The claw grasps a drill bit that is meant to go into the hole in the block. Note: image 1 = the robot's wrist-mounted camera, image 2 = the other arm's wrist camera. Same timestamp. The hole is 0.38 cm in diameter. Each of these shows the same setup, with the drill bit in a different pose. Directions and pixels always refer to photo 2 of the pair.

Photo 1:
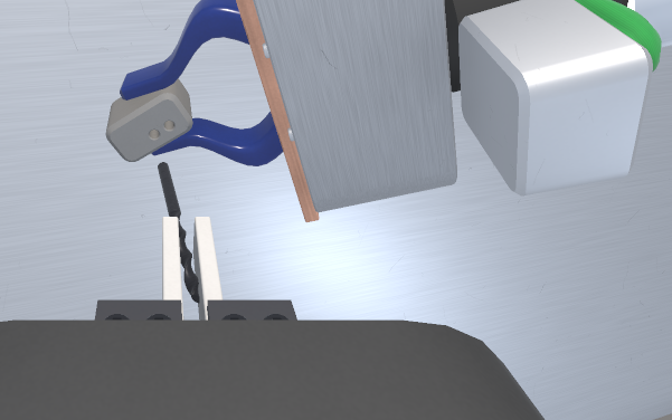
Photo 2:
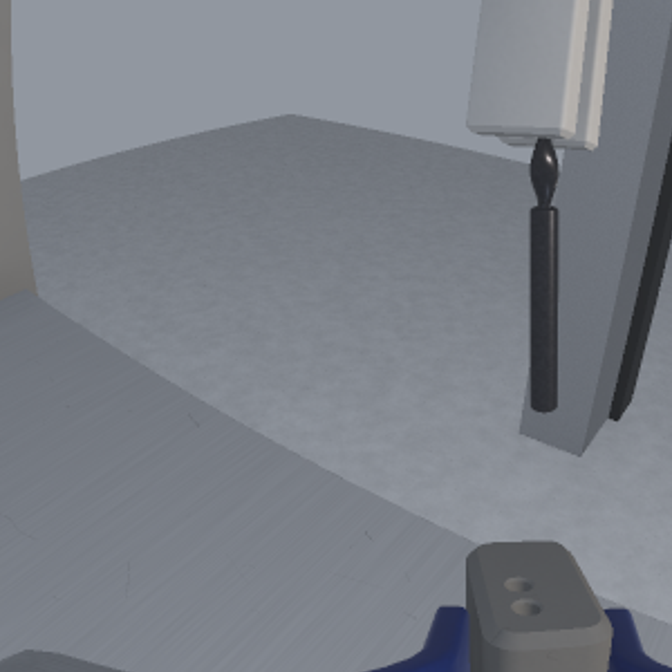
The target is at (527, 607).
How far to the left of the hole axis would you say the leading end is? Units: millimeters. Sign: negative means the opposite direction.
-1.0
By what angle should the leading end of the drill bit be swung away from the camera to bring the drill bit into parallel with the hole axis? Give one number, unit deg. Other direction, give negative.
-7
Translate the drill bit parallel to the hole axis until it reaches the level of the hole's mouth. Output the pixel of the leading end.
(534, 599)

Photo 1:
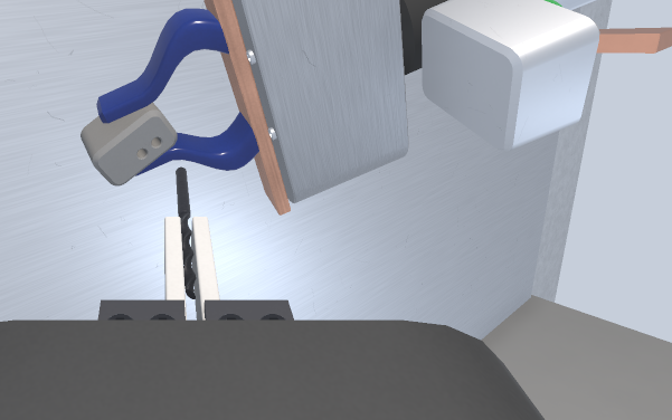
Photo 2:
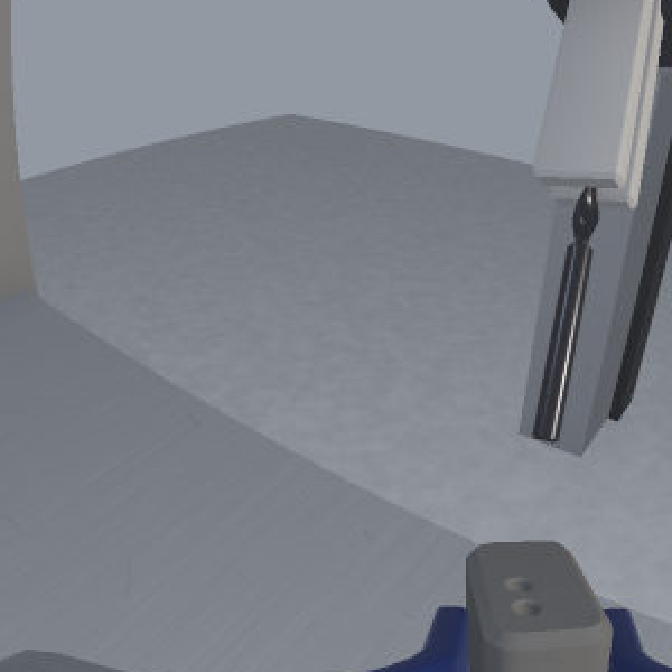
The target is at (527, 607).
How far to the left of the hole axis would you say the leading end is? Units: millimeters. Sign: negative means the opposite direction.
-1.3
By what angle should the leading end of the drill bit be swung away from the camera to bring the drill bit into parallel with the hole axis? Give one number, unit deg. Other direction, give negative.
17
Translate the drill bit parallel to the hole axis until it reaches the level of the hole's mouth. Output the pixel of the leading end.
(536, 609)

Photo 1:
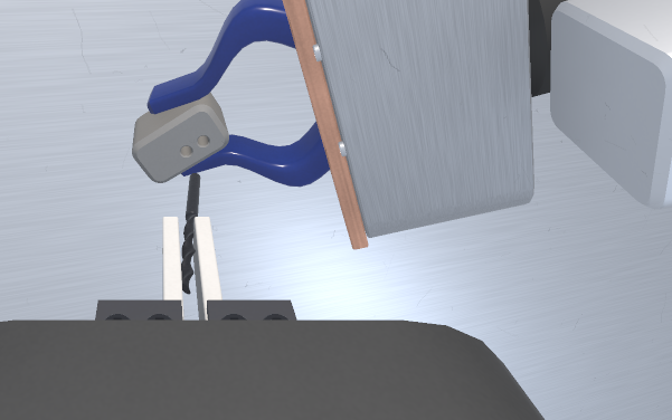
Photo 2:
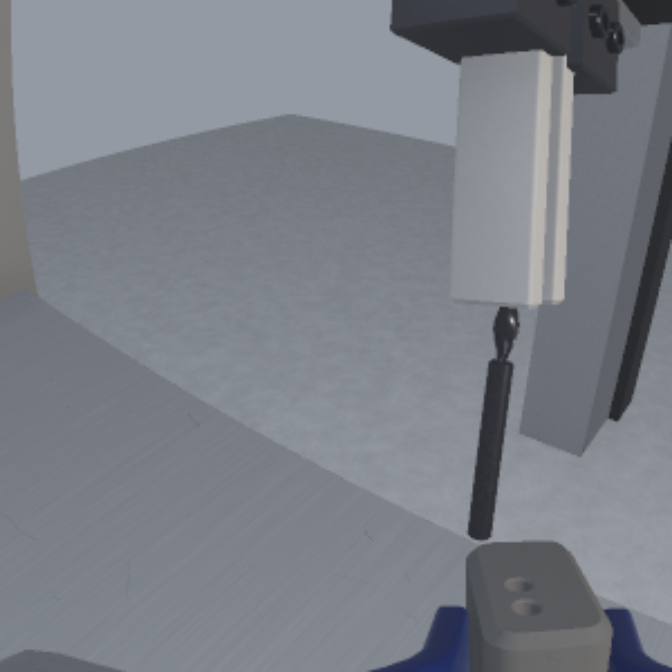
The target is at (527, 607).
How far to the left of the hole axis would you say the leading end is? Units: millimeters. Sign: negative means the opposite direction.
7.3
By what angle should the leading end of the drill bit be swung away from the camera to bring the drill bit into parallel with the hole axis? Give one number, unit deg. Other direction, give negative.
4
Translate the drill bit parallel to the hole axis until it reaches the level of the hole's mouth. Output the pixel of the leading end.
(478, 583)
